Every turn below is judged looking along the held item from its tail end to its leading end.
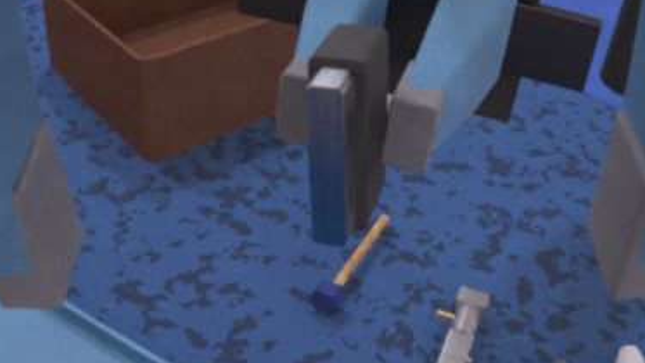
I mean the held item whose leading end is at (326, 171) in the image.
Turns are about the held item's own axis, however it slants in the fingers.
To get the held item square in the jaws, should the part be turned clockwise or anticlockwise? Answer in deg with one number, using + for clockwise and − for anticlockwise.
-8

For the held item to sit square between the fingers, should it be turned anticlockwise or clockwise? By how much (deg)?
anticlockwise, 8°
